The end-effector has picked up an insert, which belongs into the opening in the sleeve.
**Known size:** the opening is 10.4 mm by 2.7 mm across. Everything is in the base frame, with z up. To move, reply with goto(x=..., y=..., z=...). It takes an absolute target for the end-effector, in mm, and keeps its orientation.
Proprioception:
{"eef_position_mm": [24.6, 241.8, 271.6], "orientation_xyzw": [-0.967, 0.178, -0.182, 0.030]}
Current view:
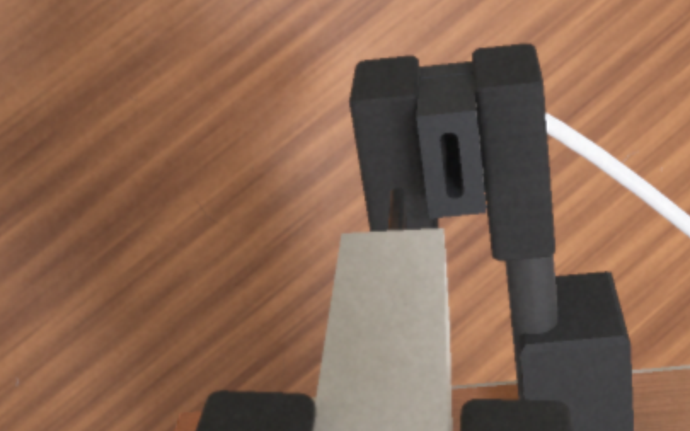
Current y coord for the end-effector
241.8 mm
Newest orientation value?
[-0.967, 0.178, -0.182, 0.030]
